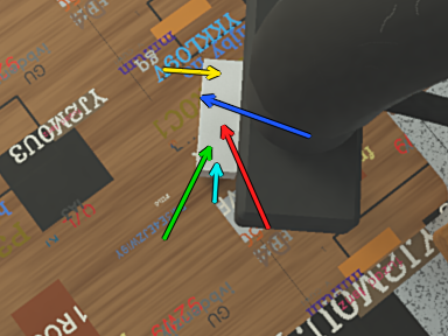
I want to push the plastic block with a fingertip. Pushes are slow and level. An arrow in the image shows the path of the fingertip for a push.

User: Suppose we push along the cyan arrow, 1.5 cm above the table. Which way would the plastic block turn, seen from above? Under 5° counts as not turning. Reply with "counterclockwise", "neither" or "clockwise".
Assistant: neither
